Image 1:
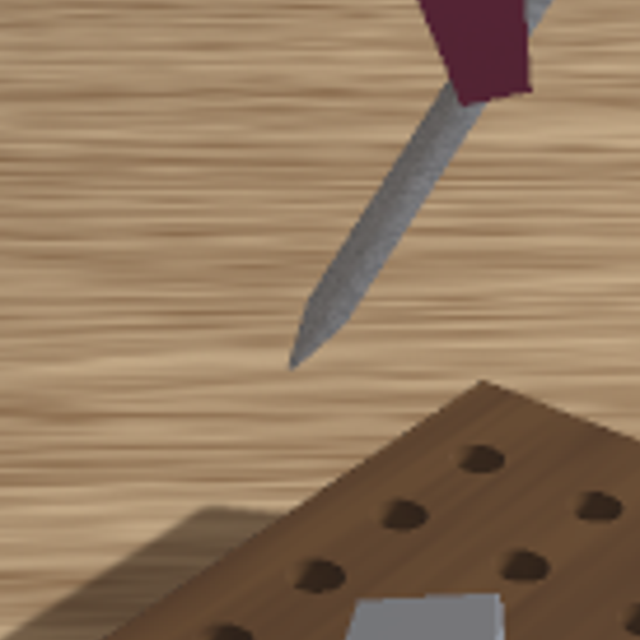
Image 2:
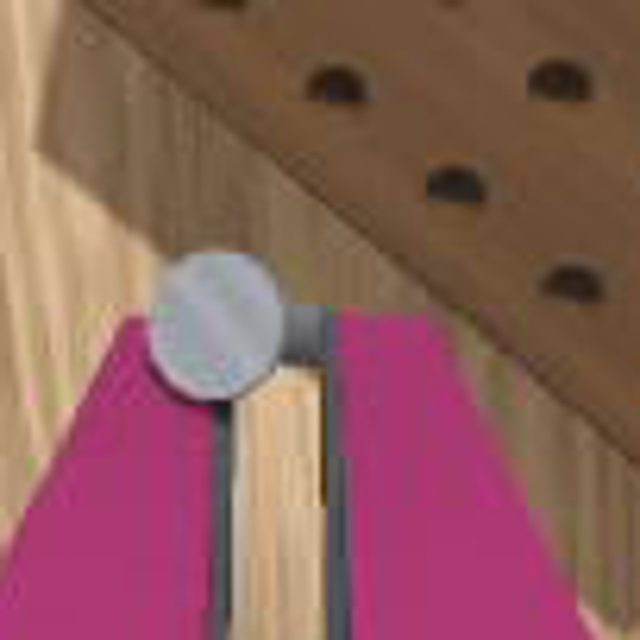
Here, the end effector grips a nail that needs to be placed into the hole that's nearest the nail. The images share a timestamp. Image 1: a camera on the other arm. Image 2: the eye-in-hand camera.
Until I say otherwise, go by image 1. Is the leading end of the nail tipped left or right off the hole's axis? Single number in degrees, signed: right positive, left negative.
-28.3

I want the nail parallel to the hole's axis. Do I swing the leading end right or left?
Right

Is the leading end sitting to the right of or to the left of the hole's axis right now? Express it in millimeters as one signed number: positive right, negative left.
-3.4

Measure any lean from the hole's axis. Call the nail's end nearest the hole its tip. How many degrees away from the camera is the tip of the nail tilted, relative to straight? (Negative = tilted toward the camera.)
-18.9°

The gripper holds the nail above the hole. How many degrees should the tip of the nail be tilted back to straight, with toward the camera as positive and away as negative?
-18.9°
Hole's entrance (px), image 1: [315, 575]
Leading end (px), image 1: [290, 368]
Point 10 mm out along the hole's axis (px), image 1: [321, 482]
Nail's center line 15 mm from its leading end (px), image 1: [382, 224]
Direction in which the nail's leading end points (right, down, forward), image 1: [-0.54, 0.84, 0.11]
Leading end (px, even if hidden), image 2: [435, 355]
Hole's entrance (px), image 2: [455, 195]
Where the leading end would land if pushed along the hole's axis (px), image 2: [454, 230]
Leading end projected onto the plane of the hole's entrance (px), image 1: [277, 575]

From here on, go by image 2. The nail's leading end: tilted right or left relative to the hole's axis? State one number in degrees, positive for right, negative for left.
17.3

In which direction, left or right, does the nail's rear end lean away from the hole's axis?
Left
